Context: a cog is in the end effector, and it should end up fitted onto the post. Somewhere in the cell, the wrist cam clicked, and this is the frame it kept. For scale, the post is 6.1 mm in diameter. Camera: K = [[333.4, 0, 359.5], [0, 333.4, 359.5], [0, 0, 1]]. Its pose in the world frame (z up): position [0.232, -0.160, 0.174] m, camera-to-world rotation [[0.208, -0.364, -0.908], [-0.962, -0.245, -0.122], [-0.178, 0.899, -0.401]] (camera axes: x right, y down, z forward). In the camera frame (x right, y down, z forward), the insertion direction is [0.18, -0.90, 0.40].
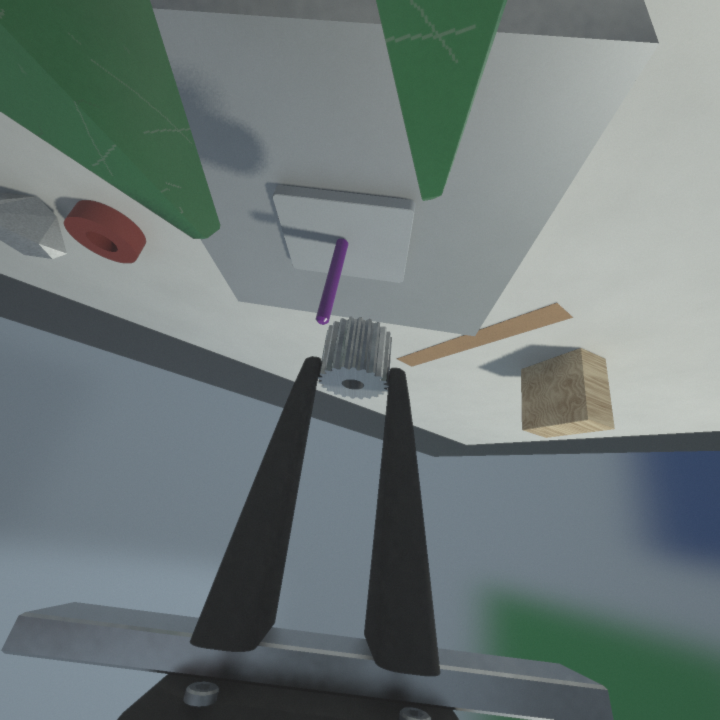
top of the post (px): (321, 322)
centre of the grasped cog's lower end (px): (359, 336)
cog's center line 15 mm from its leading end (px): (353, 377)
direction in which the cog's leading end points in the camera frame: [0.11, -0.86, 0.50]
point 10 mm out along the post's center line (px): (316, 342)
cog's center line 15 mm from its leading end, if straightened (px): (350, 379)
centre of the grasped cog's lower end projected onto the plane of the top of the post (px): (369, 287)

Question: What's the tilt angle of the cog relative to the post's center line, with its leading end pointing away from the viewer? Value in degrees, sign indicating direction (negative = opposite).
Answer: 7

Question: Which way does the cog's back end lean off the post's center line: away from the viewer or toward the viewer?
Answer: toward

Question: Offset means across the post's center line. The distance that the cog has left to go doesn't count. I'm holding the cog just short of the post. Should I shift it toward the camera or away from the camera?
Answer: I should shift it away from the camera.

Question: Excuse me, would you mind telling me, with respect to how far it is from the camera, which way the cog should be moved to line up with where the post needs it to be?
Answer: Farther from the camera

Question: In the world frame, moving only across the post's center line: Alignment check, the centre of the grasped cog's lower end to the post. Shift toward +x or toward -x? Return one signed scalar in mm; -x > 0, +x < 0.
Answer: 34

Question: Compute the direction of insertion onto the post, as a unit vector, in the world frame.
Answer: [0.00, 0.00, -1.00]

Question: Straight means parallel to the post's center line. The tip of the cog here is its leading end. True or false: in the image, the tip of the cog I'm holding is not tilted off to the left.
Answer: False

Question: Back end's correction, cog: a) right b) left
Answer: b

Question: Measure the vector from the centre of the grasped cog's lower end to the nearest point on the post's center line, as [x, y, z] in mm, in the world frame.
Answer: [-34.3, 13.6, 0.0]
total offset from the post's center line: 37 mm
